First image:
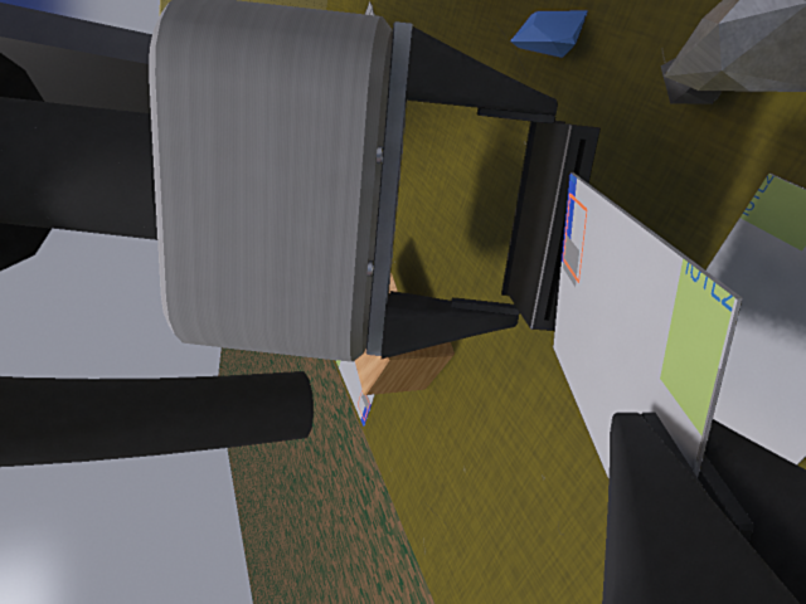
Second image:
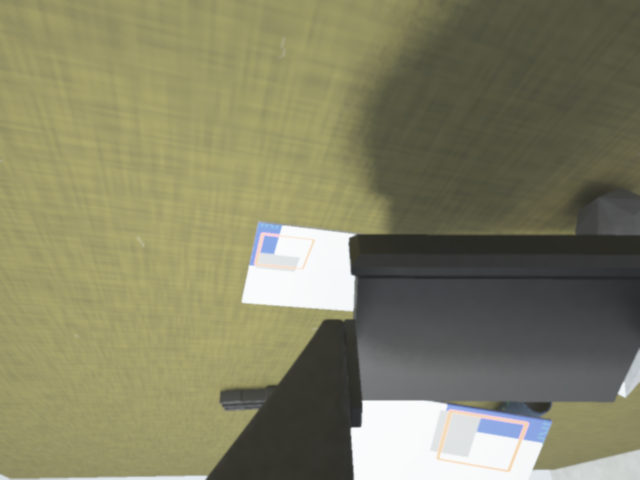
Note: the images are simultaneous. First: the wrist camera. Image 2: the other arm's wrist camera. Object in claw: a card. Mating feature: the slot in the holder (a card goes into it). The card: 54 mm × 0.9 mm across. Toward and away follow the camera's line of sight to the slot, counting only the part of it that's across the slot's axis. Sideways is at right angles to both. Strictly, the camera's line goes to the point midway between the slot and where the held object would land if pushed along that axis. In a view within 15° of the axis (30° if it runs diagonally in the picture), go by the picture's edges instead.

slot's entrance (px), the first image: (563, 234)
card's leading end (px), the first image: (562, 266)
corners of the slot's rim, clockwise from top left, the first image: (579, 141), (585, 141), (549, 318), (544, 318)
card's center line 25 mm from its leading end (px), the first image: (584, 300)
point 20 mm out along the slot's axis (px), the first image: (587, 251)
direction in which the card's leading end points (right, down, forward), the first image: [0.05, -0.39, 0.92]
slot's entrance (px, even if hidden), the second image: (476, 387)
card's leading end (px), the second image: (440, 401)
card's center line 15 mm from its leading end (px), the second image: (430, 443)
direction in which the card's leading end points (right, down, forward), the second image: [0.08, -0.91, -0.41]
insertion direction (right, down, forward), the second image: [0.00, -0.88, -0.47]
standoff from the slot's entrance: 0.5 cm
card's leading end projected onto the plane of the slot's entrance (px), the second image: (443, 388)
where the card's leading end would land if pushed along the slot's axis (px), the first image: (557, 261)

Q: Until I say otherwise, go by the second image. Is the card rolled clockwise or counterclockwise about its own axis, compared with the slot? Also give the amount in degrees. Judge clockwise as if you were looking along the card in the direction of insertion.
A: 7° counterclockwise

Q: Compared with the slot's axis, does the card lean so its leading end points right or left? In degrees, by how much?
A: 3° right

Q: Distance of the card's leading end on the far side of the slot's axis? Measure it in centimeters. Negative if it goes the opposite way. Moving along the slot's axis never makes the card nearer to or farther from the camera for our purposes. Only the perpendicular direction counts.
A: -0.4

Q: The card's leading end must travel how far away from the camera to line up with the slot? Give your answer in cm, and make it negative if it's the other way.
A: 0.4

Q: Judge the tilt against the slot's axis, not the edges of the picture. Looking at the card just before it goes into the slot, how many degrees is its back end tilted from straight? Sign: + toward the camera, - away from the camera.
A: +6°

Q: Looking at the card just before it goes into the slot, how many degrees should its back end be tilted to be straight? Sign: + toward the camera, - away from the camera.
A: -6°
